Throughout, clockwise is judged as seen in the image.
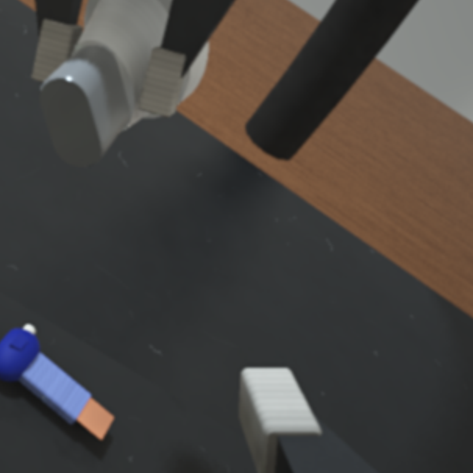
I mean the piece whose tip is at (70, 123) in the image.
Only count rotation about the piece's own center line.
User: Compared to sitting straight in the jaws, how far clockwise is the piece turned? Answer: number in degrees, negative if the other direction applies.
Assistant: -23.8
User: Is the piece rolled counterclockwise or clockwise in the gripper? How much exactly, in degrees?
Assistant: 23.8° counterclockwise
